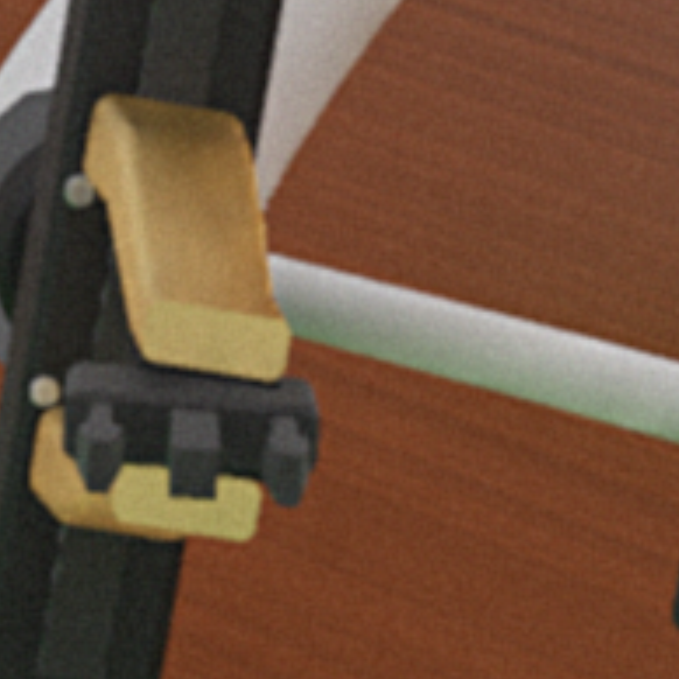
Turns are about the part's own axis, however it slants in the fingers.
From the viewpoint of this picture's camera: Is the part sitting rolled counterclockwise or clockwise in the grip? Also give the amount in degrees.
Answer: counterclockwise, 6°
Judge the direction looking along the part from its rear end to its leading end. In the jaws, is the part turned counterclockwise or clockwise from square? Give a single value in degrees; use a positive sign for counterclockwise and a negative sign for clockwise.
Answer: -6
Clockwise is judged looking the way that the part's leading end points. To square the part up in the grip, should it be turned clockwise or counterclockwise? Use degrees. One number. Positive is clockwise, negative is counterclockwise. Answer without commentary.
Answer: -6
